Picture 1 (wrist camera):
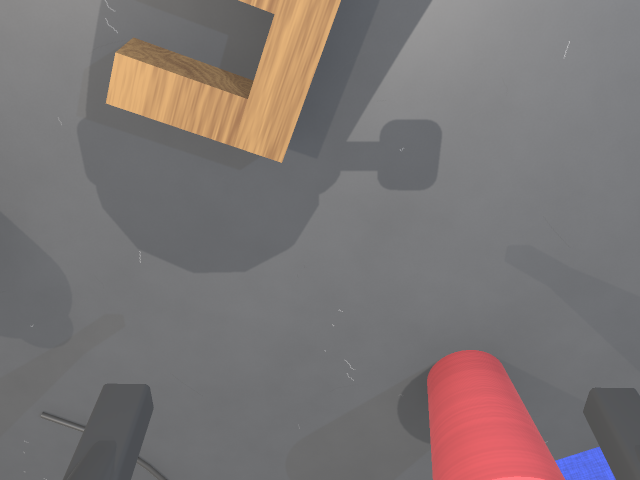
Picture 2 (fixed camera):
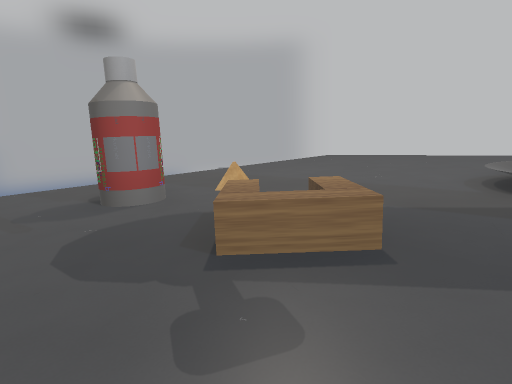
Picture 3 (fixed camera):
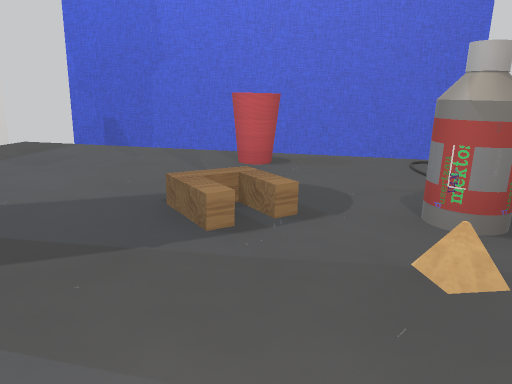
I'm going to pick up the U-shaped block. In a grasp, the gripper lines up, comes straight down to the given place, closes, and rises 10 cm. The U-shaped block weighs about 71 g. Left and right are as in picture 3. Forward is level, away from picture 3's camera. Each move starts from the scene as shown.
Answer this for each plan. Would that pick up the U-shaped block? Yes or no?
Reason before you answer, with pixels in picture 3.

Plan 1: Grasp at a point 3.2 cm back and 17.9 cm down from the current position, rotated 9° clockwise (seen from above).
Open fingertips: (180, 183) and (238, 201)
Their height above the table: 0.9 cm
Way in: clear.
The fingers overlap it by 1.8 cm from their tips.
Width at the pads: 2.3 cm
Once gripped, the pads press on it about 10° from head-on.
Weight: about 71 g
Center of mass: (226, 192), 2.4 cm horizontally from the middle of where it's gripped
The pads can hold that.
Answer: Yes

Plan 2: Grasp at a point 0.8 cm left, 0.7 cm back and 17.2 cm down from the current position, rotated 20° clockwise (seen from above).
Open fingertips: (184, 169) and (223, 186)
Their height above the table: 1.6 cm
Way in: clear.
The fingers overlap it by 1.1 cm from their tips.
Width at the pads: 2.2 cm
Once gripped, the pads press on it head-on.
Weight: about 71 g
Center of mass: (226, 192), 2.4 cm horizontally from the middle of where it's gripped
The pads can hold that.
Answer: Yes

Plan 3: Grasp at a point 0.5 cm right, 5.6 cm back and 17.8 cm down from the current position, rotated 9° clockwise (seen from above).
Open fingertips: (181, 187) and (245, 208)
Their height above the table: 1.0 cm
Way in: clear.
The fingers overlap it by 1.7 cm from their tips.
Width at the pads: 2.2 cm
Once gripped, the pads press on it about 5° from head-on.
Weight: about 71 g
Center of mass: (226, 192), 2.8 cm horizontally from the middle of where it's gripped
The pads can hold that.
Answer: Yes

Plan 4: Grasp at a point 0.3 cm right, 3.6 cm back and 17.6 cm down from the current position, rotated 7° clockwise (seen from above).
Open fingertips: (182, 181) and (243, 198)
Their height above the table: 1.2 cm
Way in: clear.
The fingers overlap it by 1.5 cm from their tips.
Width at the pads: 2.3 cm
Once gripped, the pads press on it about 10° from head-on.
Weight: about 71 g
Center of mass: (226, 192), 2.4 cm horizontally from the middle of where it's gripped
The pads can hold that.
Answer: Yes

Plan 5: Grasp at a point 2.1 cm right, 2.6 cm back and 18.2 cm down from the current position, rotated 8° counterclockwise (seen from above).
Open fingertips: (193, 186) and (273, 199)
Their height above the table: 0.7 cm
Way in: a finger hits the U-shaped block at (277, 176).
Answer: No

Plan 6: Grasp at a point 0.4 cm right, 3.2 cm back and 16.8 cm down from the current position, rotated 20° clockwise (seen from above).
Open fingertips: (191, 170) and (236, 188)
Their height above the table: 2.1 cm
Way in: clear.
The fingers overlap it by 0.6 cm from their tips.
Width at the pads: 2.1 cm
Once gripped, the pads press on it head-on.
Weight: about 71 g
Center of mass: (226, 192), 2.3 cm horizontally from the middle of where it's gripped
The pads can hold that.
Answer: Yes
